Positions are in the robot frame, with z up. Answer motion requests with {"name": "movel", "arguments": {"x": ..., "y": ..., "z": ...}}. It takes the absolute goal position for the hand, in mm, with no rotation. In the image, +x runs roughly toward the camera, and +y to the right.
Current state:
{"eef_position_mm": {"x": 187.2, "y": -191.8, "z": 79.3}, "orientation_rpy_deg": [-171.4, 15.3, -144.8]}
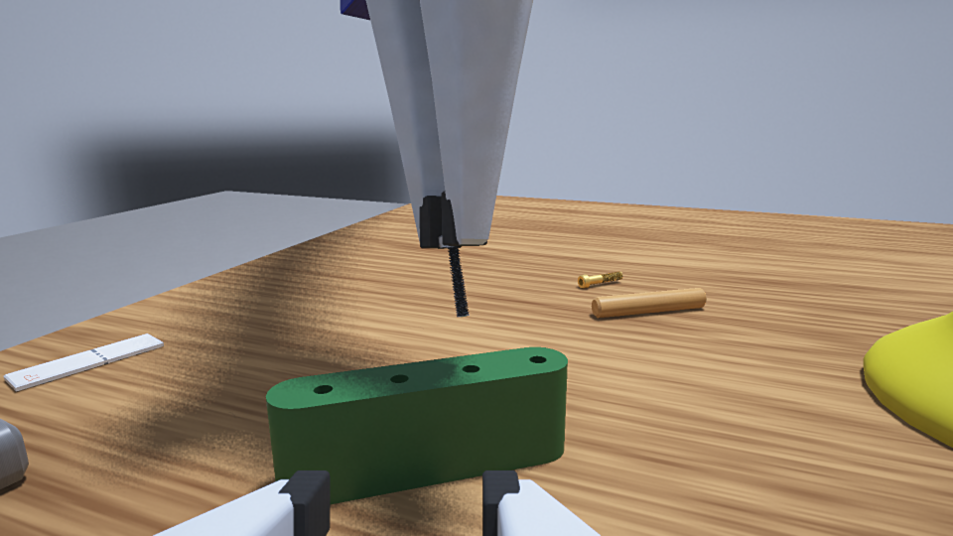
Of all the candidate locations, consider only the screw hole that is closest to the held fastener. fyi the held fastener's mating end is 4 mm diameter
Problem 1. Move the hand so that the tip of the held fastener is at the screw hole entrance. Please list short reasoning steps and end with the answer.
Now at {"x": 187.2, "y": -191.8, "z": 79.3}
Move by {"x": 3.1, "y": 2.4, "z": -15.3}
x: 187.2 + 3.1 = 190.3
y: -191.8 + 2.4 = -189.4
z: 79.3 - 15.3 = 64.0
Final answer: {"name": "movel", "arguments": {"x": 190.3, "y": -189.4, "z": 64.0}}
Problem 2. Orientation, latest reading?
[-171.4, 15.3, -144.8]
